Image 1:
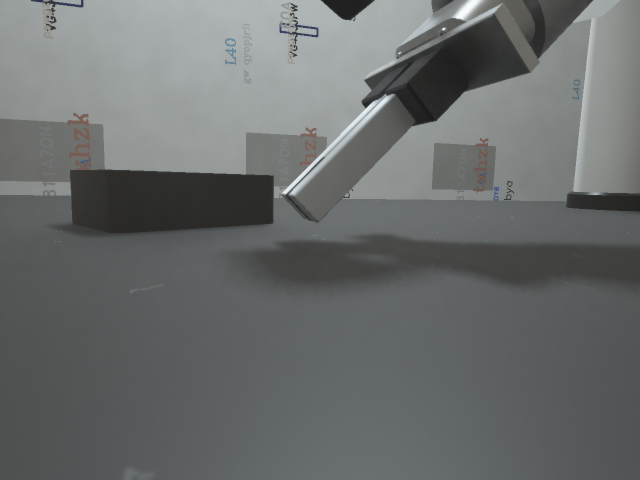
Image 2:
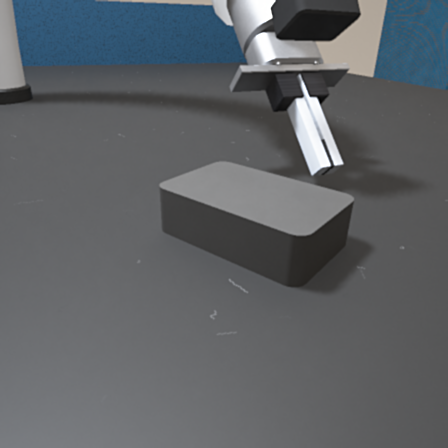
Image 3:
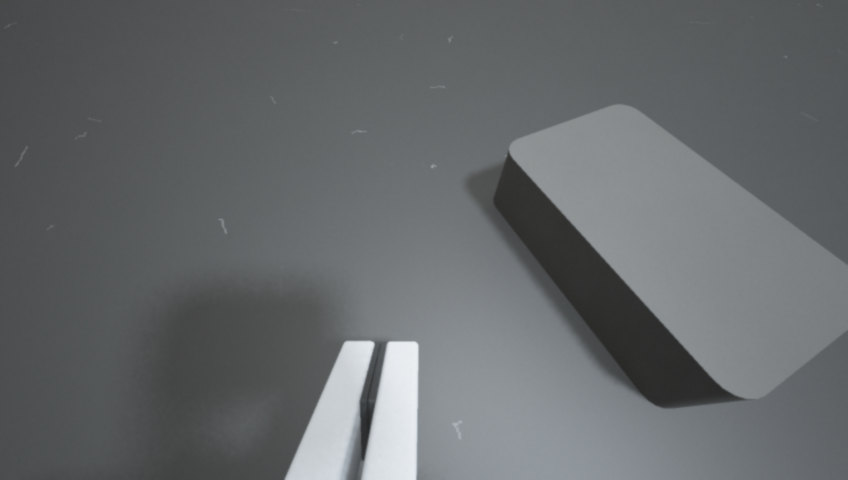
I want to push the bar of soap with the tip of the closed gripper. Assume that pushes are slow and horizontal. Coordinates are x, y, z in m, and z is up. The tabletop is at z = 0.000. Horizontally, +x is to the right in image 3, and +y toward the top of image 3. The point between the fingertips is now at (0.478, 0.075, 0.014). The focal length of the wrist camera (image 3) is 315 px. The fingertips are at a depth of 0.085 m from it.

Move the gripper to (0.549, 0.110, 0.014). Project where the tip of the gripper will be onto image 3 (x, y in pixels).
(605, 255)

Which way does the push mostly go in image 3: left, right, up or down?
right

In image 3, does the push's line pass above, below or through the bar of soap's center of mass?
Through it

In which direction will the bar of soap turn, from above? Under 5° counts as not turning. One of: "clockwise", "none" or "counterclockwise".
none
